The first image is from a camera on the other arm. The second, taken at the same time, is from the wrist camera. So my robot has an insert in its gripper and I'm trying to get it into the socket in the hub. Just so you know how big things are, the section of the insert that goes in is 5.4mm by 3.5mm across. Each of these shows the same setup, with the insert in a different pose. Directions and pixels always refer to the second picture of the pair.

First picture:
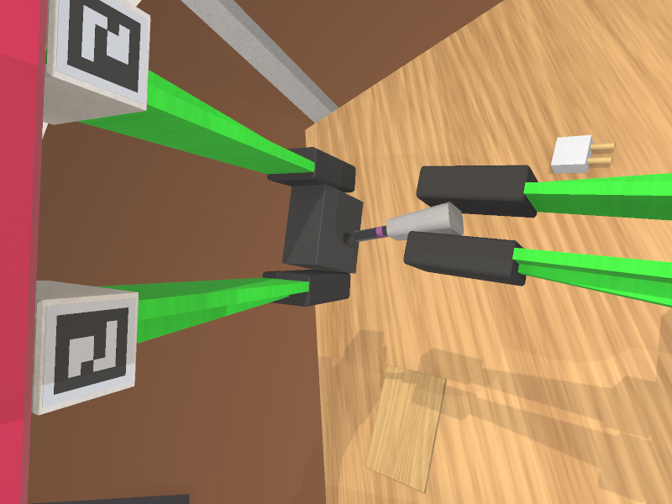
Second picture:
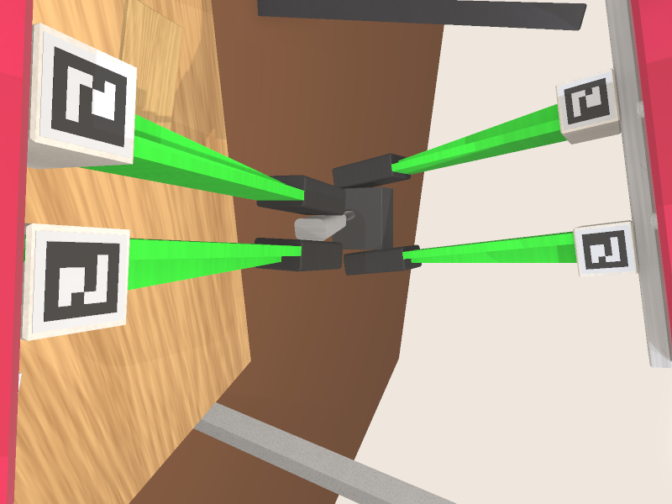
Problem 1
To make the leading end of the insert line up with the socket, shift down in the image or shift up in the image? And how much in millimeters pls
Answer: Down, 0.1 mm
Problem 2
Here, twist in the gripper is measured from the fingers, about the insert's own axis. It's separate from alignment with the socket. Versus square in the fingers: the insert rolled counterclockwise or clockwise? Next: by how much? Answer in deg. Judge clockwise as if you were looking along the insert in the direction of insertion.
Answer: 0°
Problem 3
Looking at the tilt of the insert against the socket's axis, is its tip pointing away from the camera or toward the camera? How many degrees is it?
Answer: 0°
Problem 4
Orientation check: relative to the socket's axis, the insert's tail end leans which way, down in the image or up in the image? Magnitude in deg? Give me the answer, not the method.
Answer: Down, 9°
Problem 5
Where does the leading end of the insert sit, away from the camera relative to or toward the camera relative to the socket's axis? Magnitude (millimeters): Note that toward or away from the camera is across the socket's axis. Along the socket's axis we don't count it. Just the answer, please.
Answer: Toward, 4.3 mm
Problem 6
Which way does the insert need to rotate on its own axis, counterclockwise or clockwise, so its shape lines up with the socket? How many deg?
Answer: Counterclockwise, 2°
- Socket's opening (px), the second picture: (347, 214)
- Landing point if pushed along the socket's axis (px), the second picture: (355, 214)

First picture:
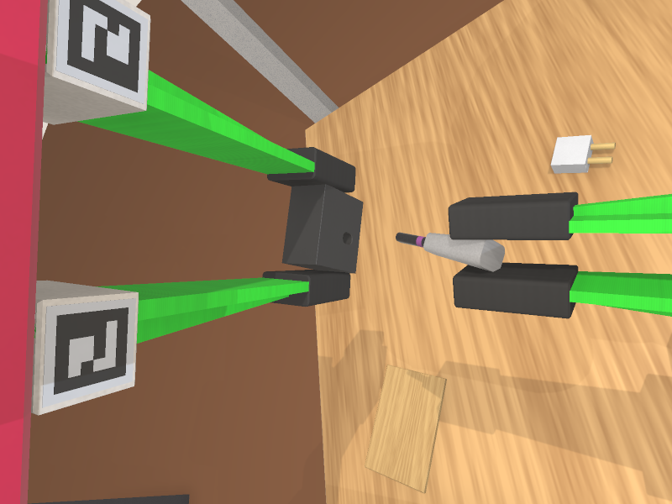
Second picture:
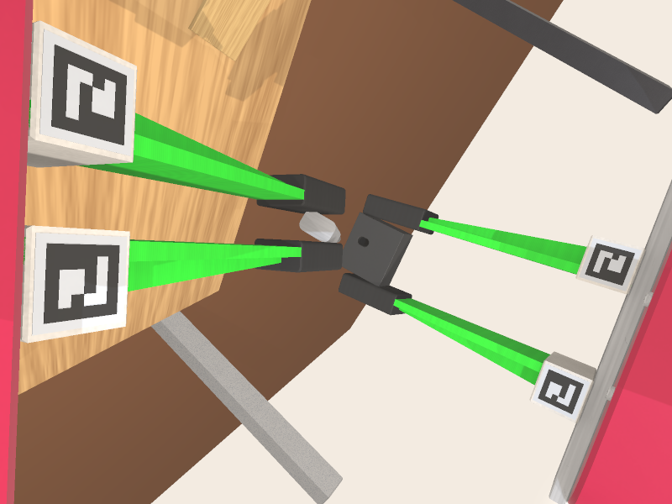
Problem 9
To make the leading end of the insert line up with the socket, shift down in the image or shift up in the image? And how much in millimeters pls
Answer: Down, 0.6 mm
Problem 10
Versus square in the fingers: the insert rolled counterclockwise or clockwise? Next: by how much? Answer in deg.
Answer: Clockwise, 27°
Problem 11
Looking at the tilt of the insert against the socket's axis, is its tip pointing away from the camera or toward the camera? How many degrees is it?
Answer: Away, 15°
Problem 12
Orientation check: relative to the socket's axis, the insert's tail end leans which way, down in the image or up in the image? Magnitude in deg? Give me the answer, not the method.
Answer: Up, 6°
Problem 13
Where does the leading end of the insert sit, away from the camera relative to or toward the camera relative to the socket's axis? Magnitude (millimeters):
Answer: Away, 6.2 mm
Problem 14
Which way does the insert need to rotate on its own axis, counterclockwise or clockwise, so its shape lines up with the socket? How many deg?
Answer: Counterclockwise, 4°
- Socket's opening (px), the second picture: (363, 241)
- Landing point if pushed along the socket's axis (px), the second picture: (351, 239)

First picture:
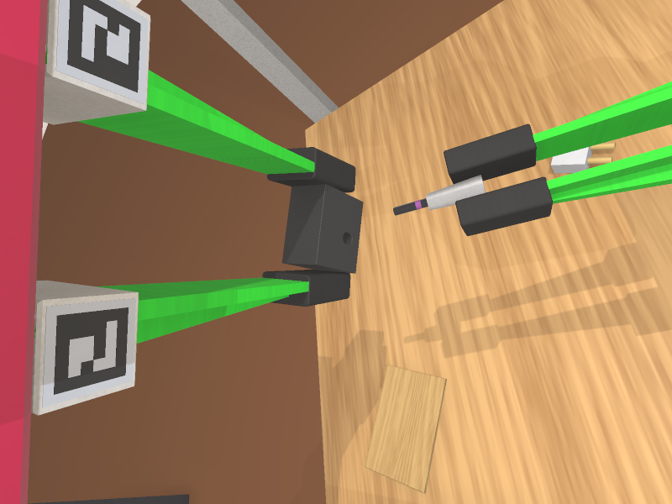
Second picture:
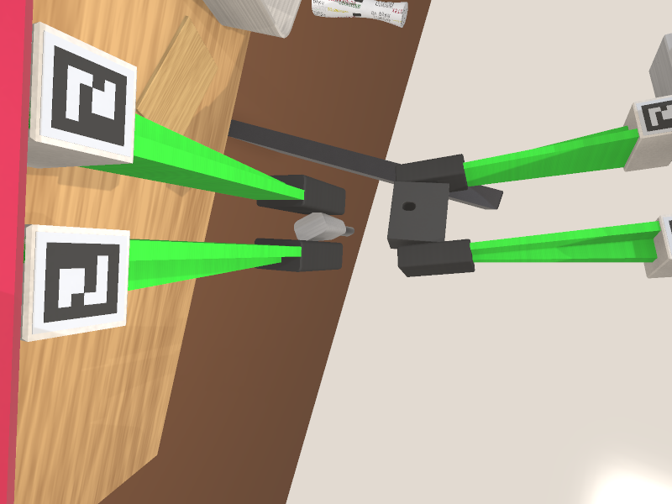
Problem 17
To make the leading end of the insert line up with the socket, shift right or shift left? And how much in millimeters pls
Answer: Right, 29.7 mm
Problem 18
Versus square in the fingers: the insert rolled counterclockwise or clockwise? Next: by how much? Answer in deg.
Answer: Counterclockwise, 26°
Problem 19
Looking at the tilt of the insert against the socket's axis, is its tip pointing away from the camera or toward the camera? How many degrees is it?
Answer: Away, 11°
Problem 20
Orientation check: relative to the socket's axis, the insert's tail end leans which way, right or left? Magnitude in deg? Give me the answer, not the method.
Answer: Left, 17°
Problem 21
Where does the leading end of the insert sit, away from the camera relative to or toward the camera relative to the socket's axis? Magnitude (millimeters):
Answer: Toward, 4.3 mm
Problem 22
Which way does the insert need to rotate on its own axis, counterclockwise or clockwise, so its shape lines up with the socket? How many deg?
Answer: Clockwise, 26°
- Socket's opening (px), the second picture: (408, 206)
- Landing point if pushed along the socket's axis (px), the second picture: (351, 235)
